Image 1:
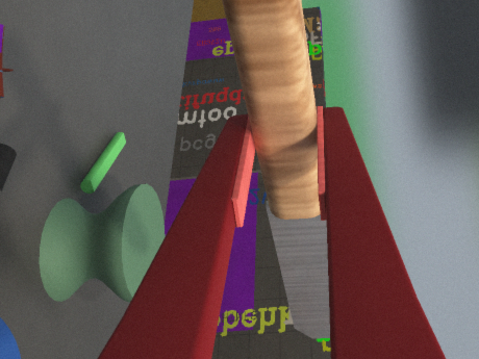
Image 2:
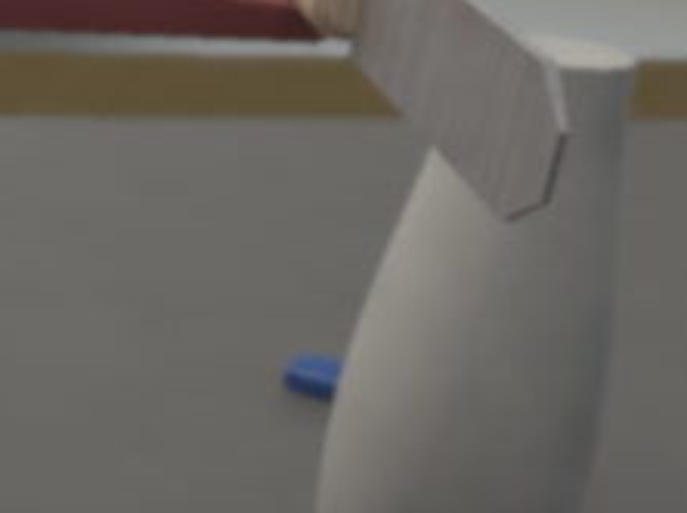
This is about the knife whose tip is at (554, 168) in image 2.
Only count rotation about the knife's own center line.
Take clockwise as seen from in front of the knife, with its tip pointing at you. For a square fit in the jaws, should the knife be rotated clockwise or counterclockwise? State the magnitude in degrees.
clockwise, 2°
